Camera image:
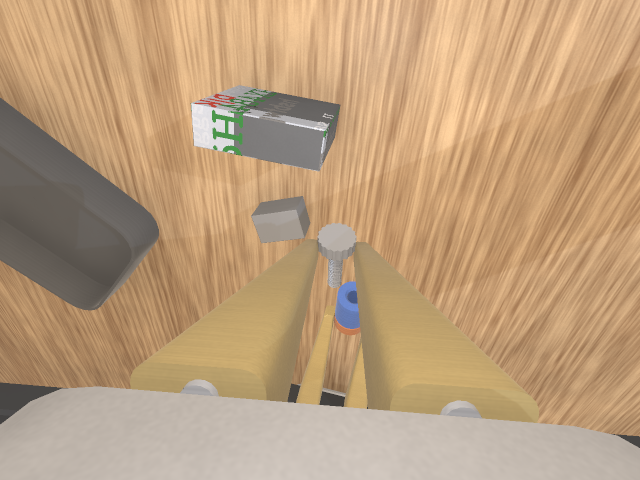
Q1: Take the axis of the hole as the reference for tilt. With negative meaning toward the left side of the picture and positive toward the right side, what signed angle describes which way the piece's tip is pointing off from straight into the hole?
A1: +2°

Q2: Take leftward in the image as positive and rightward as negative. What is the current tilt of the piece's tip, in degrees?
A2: -2°

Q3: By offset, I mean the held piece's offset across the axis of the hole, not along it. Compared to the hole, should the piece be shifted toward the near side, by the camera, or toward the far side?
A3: Toward the far side, 6.1 mm.

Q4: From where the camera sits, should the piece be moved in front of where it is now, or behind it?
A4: behind

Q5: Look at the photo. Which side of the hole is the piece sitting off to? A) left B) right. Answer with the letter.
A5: A

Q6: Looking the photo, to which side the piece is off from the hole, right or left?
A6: Left

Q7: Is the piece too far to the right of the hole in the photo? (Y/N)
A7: N
